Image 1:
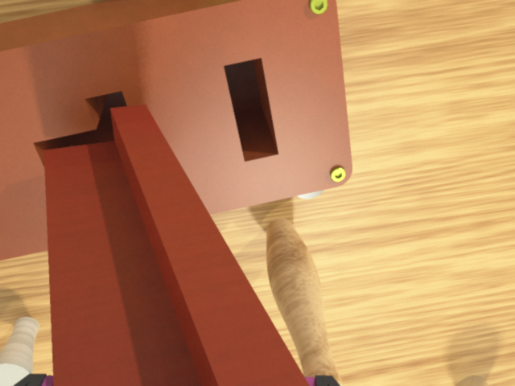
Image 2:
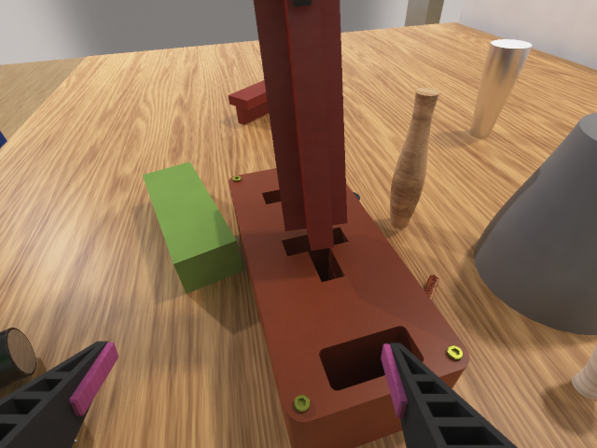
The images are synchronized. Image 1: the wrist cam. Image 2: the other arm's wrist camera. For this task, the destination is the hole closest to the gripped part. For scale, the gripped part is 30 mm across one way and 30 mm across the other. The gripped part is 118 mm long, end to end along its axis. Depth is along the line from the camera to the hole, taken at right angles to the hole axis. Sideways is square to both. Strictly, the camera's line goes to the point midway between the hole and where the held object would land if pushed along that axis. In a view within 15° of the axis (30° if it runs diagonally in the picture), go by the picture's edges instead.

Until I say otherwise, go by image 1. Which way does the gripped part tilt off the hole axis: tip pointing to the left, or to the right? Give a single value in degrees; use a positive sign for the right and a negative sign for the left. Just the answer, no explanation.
-11.3
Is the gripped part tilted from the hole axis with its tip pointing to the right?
No
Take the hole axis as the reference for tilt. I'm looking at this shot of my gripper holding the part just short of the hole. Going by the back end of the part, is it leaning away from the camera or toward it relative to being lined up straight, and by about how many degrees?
Toward the camera, 7.8°
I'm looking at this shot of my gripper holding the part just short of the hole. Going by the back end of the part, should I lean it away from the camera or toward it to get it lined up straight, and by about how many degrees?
Away from the camera, 7.8°
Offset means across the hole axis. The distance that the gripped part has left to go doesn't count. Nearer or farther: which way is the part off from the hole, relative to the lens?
Nearer
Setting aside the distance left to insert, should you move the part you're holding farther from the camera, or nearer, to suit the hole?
Farther
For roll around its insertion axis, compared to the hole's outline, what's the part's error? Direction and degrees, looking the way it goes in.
Clockwise 10.7°
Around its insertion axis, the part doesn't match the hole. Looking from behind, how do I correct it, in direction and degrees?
Counter-clockwise by 10.7°
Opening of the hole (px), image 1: (88, 147)
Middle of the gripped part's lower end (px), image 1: (100, 158)
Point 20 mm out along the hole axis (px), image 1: (77, 178)
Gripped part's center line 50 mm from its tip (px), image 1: (123, 244)
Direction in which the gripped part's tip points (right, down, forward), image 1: [-0.35, -0.44, 0.83]
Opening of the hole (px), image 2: (321, 254)
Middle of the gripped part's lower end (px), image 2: (317, 232)
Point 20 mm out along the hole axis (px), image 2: (322, 222)
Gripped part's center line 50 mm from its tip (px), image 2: (308, 121)
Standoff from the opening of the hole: 10.1 mm
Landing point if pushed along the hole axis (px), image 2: (317, 247)
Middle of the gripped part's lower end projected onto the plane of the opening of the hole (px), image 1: (104, 143)
